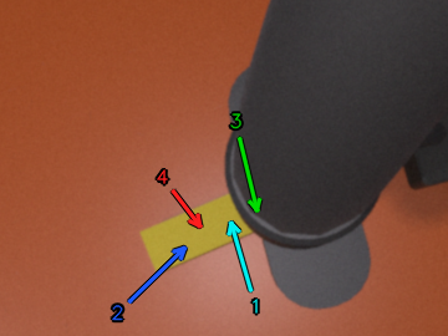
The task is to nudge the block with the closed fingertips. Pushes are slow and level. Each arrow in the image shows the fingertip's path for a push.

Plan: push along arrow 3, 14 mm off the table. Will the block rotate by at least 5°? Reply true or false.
true
